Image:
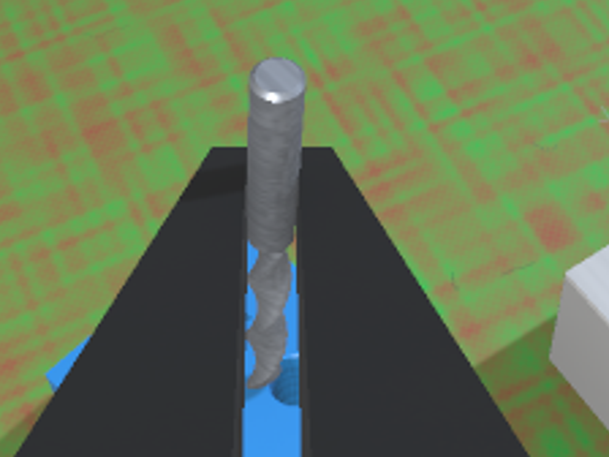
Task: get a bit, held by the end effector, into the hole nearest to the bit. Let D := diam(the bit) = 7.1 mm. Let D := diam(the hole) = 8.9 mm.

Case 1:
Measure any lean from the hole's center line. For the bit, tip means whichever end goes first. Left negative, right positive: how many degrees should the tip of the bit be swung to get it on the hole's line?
6°
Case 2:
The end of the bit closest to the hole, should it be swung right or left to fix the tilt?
It should be swung right.
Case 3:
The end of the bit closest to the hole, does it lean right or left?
It leans left.
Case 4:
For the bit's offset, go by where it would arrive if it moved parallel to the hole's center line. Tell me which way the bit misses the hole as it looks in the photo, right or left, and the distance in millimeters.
Left, 5.1 millimeters
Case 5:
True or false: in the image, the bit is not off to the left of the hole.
False
